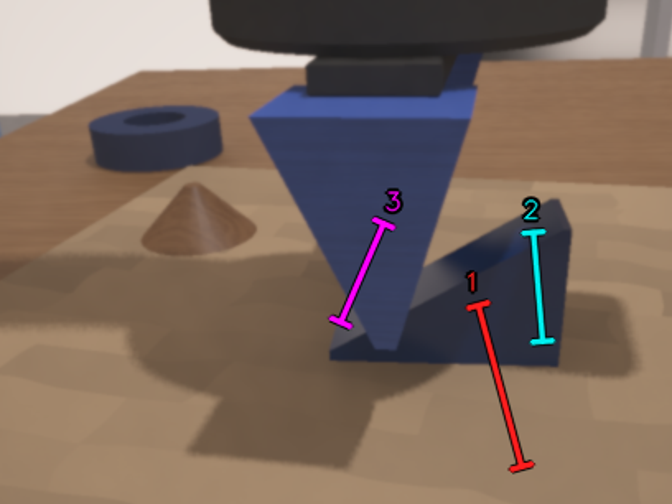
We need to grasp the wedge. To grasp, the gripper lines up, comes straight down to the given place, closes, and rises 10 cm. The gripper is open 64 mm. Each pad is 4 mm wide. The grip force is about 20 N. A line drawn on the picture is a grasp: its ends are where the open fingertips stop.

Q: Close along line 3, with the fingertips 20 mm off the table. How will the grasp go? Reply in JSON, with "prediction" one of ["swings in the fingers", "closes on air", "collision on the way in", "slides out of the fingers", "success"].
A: {"prediction": "closes on air"}
